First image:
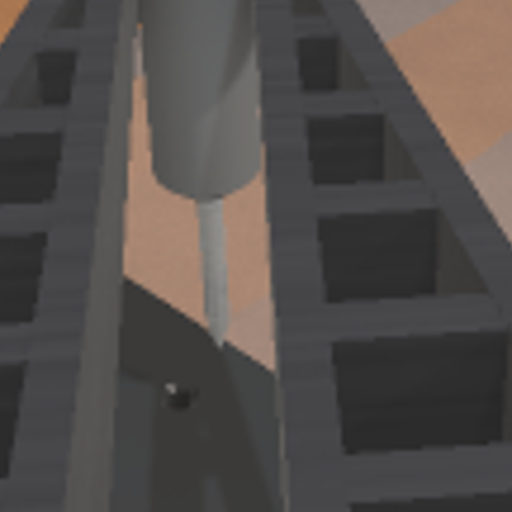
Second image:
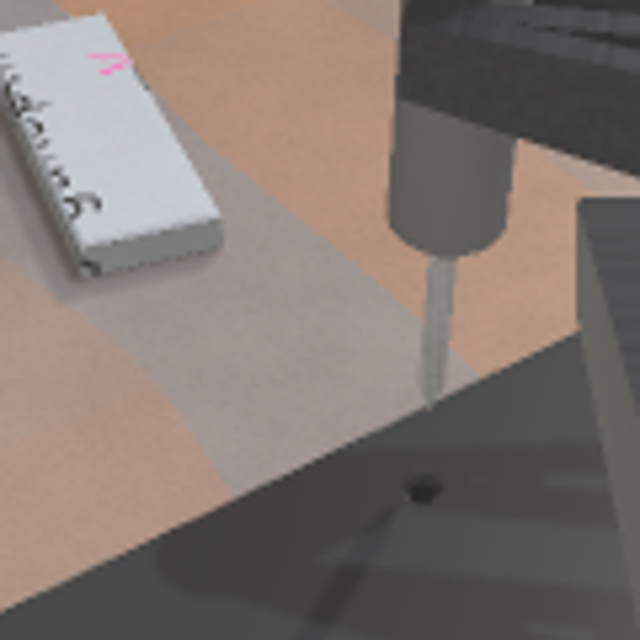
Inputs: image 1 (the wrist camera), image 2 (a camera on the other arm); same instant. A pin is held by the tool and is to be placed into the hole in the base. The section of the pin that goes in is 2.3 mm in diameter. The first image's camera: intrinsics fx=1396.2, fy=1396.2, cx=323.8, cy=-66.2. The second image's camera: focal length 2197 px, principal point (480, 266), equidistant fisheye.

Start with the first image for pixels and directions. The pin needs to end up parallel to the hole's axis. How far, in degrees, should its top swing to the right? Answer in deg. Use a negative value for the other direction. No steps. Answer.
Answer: 6

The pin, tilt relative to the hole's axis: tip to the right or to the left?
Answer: Right

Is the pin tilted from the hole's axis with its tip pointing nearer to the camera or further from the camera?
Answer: Further

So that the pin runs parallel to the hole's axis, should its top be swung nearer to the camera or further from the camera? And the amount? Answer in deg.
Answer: Further, 4°
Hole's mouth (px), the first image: (180, 395)
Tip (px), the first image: (219, 346)
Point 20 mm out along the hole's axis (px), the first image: (189, 225)
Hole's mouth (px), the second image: (423, 489)
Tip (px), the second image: (429, 409)
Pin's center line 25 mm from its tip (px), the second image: (449, 185)
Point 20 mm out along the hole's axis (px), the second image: (425, 302)
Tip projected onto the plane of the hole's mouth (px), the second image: (428, 463)
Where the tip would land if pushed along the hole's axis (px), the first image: (216, 395)
